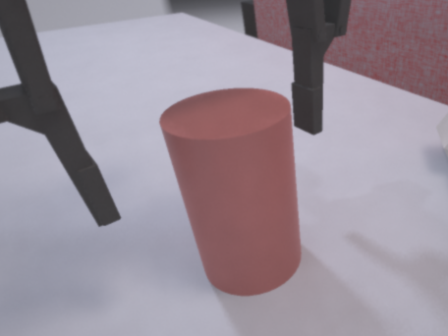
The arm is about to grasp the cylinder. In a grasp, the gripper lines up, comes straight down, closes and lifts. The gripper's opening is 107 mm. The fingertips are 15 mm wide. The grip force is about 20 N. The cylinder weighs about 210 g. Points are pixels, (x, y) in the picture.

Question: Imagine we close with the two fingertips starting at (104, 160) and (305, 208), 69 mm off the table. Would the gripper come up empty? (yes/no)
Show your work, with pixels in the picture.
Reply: Way in: clear.
The fingers overlap it by 23 mm from their tips.
They meet a corner or a slope.
That's too steep for friction to hold.
Answer: yes
